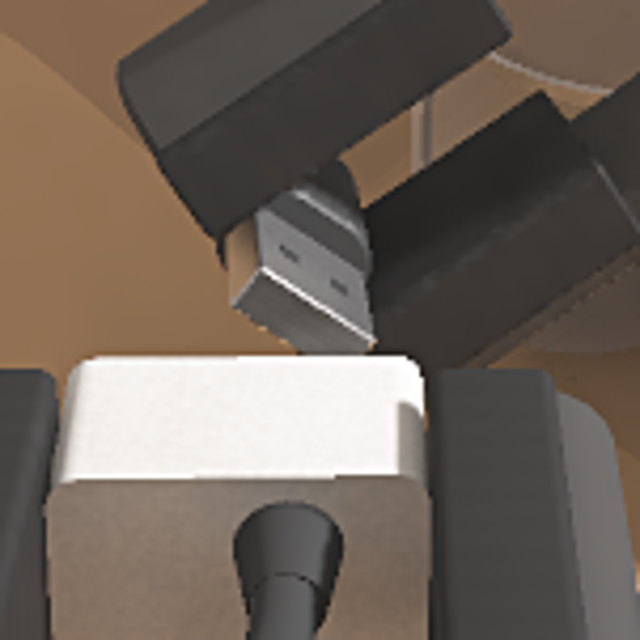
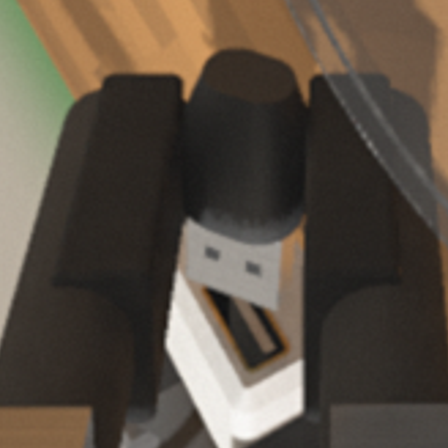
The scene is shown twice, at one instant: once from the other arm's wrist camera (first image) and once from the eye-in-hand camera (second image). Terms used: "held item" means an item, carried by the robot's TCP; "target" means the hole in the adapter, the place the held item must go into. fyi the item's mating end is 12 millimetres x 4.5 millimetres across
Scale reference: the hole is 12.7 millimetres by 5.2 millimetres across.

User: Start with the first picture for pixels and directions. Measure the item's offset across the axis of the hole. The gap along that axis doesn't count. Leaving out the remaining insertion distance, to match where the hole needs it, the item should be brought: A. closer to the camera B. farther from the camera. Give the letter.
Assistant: B
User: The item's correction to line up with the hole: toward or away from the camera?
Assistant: Away
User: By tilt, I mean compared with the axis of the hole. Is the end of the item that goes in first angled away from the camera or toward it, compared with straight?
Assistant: toward
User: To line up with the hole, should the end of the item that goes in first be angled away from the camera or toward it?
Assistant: away
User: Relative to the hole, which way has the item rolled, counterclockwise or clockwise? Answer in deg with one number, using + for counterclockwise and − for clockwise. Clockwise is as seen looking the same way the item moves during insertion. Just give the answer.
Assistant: 37.7
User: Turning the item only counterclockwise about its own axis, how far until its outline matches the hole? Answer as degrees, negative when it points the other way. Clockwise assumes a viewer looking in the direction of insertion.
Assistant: -37.7
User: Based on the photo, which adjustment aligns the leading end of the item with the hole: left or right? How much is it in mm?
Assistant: left, 0.8 mm
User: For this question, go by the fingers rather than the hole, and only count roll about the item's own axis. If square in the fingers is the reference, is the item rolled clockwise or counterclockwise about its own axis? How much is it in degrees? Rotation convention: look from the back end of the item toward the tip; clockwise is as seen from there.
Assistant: clockwise, 21.3°
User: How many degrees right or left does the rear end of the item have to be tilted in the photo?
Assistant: 4.1° right.
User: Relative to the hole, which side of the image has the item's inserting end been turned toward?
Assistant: Right
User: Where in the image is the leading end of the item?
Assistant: (303, 325)
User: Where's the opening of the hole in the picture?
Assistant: (291, 408)
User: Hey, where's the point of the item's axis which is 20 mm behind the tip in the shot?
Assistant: (288, 214)
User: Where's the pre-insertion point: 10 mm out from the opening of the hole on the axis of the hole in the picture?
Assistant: (292, 333)
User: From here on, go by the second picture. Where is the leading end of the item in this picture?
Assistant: (238, 281)
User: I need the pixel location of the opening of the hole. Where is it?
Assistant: (245, 318)
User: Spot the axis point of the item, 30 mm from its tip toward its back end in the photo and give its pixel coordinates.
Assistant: (248, 86)
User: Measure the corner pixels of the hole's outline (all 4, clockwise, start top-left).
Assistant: (203, 288), (240, 269), (288, 350), (250, 371)
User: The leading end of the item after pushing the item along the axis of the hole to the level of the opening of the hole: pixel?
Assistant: (239, 328)
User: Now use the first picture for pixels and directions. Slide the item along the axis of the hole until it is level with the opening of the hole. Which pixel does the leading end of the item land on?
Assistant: (302, 395)
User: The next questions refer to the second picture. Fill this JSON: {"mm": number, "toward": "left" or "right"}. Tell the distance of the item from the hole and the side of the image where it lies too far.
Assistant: {"mm": 0.7, "toward": "left"}
